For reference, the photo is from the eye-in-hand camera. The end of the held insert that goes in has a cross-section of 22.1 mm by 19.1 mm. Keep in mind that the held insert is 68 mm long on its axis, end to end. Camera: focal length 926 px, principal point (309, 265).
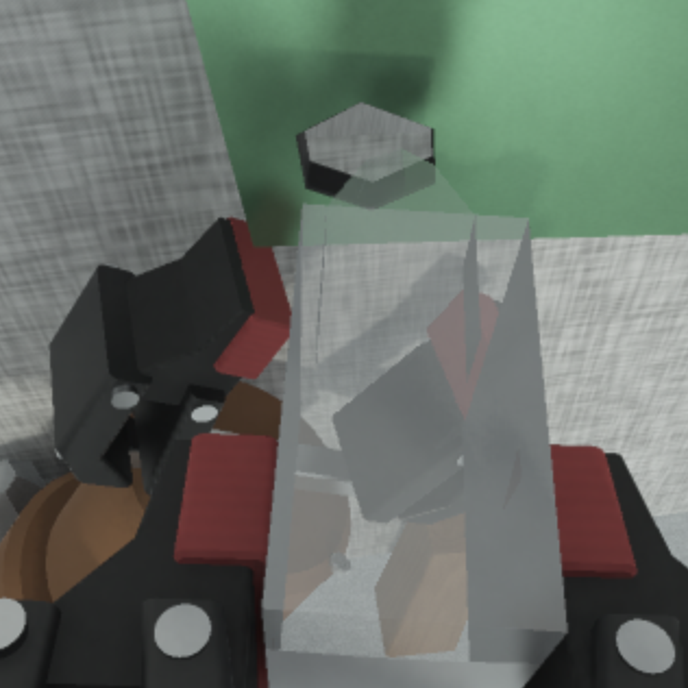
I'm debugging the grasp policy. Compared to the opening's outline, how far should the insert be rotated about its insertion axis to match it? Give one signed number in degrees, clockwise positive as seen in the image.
-8°
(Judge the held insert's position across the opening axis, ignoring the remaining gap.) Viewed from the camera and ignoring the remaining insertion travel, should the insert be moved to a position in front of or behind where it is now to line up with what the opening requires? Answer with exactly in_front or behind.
behind
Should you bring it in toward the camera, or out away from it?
Out away from it
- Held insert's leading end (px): (398, 175)
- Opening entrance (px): (367, 159)
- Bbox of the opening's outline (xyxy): [299, 108, 432, 206]
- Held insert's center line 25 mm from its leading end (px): (395, 322)
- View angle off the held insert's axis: 47 degrees
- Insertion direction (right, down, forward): [0.06, -0.79, 0.60]
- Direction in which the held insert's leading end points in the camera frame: [0.07, -0.79, 0.60]
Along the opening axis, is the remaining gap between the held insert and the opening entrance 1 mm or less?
No
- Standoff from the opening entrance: 8.6 mm
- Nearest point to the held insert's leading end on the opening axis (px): (365, 202)
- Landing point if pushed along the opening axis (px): (398, 132)
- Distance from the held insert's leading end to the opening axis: 7.5 mm
